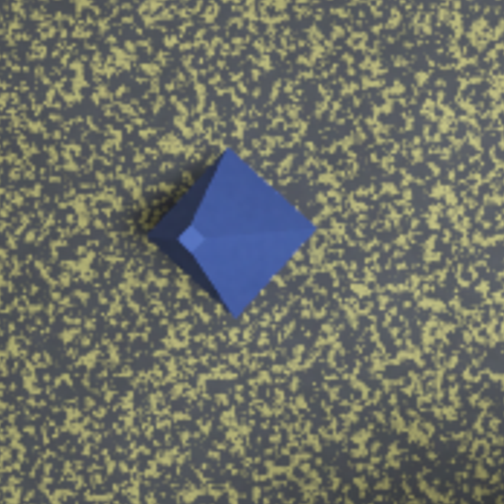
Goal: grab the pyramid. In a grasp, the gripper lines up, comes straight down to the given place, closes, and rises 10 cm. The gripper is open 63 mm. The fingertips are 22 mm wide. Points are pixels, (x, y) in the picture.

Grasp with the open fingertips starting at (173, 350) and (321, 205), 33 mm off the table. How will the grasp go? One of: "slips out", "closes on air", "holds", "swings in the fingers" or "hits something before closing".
holds
